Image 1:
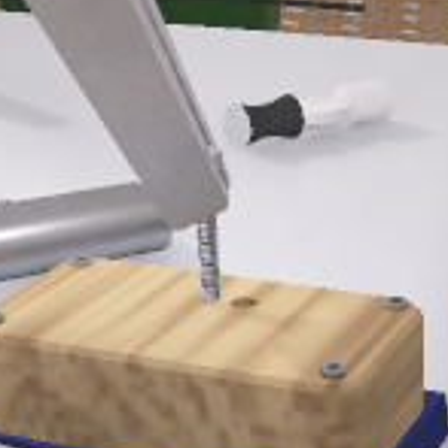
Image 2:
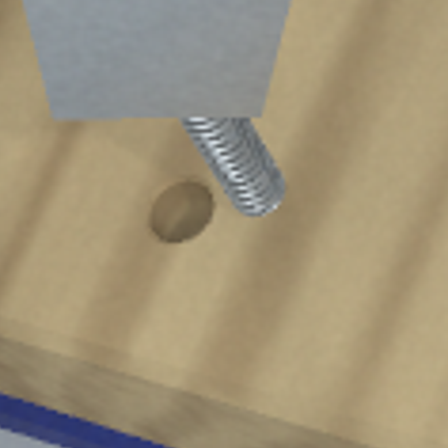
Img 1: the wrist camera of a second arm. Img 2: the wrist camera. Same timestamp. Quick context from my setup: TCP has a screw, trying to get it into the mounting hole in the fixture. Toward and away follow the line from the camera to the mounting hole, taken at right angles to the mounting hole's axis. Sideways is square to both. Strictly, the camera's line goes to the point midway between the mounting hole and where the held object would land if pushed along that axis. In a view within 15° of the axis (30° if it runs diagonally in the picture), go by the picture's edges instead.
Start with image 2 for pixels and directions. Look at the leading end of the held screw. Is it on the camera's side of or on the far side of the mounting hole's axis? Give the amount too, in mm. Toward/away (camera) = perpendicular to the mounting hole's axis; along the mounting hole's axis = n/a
3.8 mm to the camera's side

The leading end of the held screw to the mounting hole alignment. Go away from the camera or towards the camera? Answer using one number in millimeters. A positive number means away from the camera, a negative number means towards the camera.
+3.8

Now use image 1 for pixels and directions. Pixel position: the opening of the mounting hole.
(244, 301)

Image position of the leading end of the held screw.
(210, 297)

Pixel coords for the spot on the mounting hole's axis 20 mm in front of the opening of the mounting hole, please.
(239, 203)

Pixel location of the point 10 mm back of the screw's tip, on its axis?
(208, 249)

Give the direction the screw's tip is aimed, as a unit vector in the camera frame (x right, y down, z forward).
[0.02, 0.94, 0.33]

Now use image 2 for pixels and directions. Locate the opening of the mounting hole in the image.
(179, 209)

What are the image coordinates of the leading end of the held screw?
(260, 194)

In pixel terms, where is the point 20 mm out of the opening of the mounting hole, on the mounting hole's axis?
(52, 42)

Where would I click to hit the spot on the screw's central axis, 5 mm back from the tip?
(235, 153)

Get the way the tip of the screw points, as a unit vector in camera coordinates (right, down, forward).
[0.39, 0.38, 0.84]

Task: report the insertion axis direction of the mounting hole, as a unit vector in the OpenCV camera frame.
[0.39, 0.33, 0.86]

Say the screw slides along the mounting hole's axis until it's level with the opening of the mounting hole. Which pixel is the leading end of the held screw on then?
(264, 200)

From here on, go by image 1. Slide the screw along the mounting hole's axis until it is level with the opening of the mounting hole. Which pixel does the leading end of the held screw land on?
(210, 301)

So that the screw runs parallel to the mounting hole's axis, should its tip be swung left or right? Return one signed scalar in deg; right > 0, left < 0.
+0.1
